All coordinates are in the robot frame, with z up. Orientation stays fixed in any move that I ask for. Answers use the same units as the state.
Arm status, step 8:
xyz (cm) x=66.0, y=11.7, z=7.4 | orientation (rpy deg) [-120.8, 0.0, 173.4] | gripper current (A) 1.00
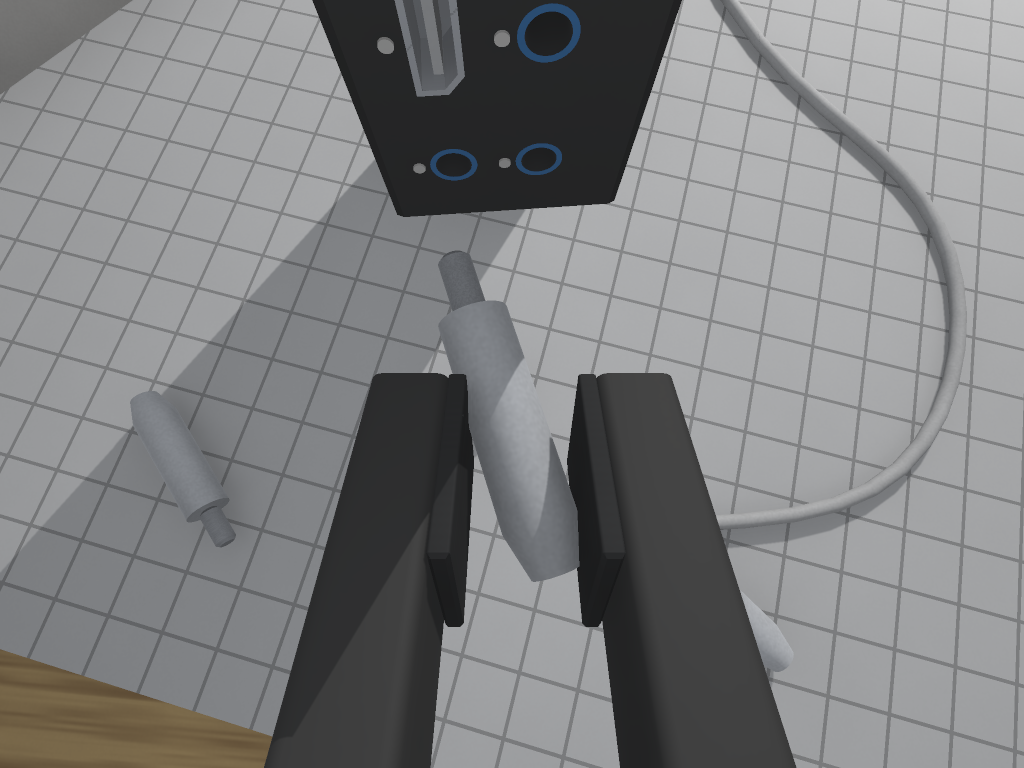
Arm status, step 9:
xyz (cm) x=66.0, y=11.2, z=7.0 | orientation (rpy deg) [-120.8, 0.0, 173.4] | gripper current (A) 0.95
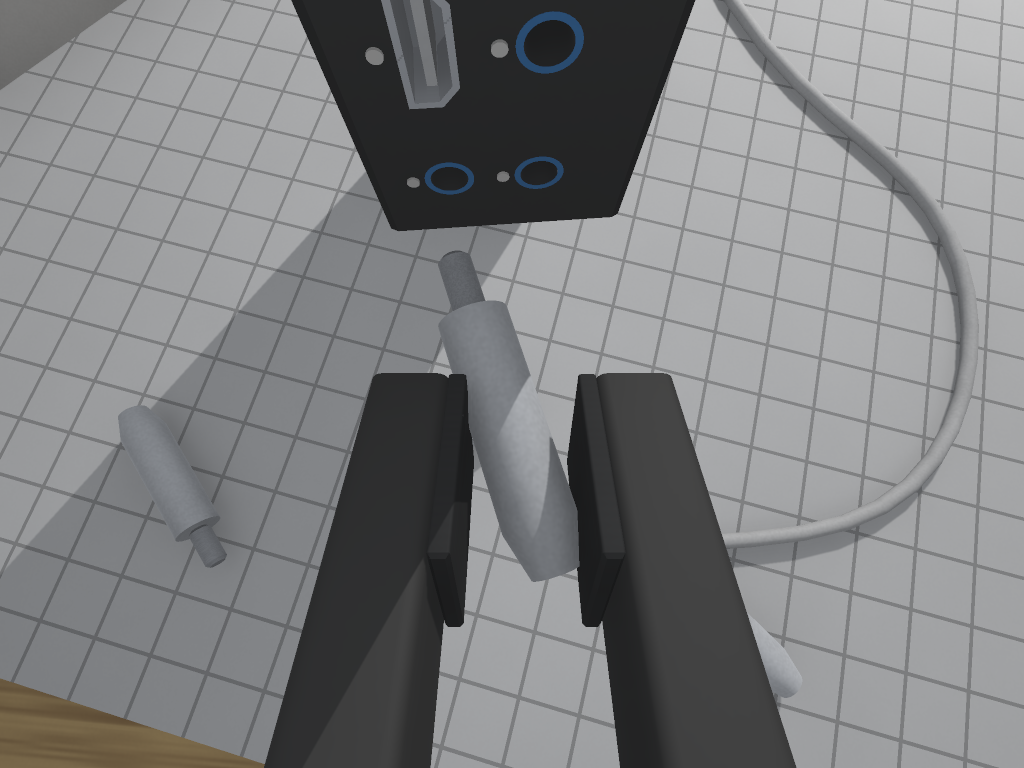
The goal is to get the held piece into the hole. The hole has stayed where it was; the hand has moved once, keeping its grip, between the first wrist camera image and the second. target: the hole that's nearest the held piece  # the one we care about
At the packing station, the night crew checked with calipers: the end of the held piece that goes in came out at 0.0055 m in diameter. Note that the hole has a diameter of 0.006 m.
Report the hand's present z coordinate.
7.0 cm

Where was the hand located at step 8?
x=66.0, y=11.7, z=7.4

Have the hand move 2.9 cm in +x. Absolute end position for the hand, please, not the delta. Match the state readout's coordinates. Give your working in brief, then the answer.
Now at x=66.0, y=11.2, z=7.0
Move by x=2.9, y=0.0, z=0.0
x: 66.0 + 2.9 = 68.9
y: 11.2 + 0.0 = 11.2
z: 7.0 + 0.0 = 7.0
Answer: x=68.9, y=11.2, z=7.0
